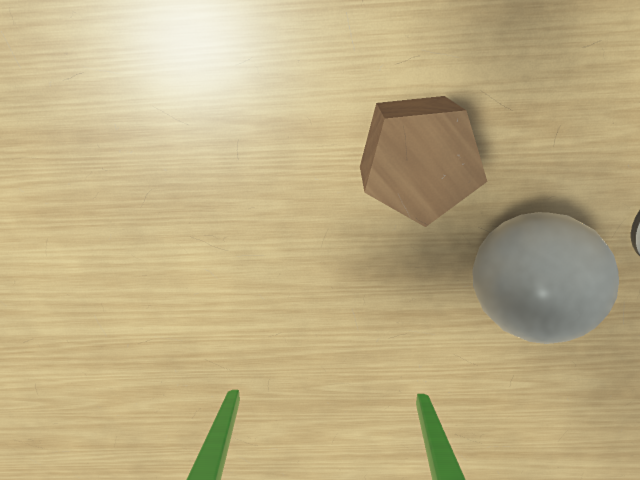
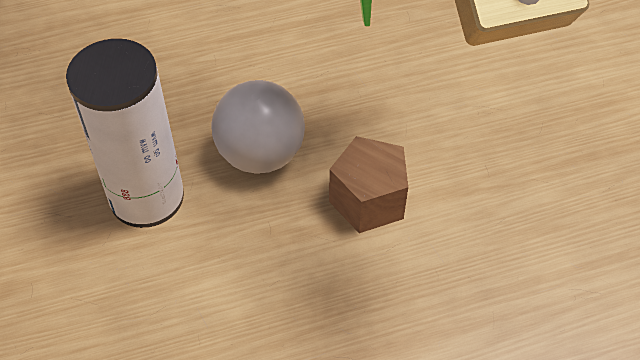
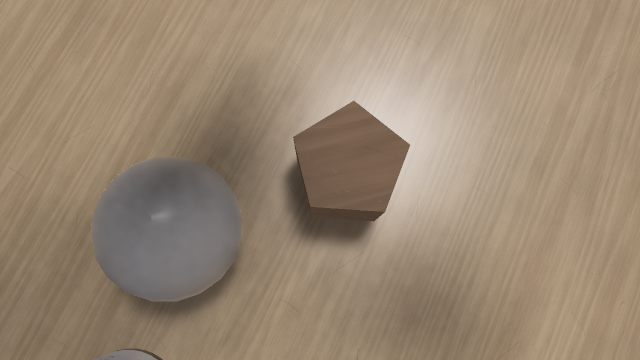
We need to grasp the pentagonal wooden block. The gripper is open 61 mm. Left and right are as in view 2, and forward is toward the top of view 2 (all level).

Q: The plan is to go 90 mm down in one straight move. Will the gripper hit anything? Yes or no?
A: No
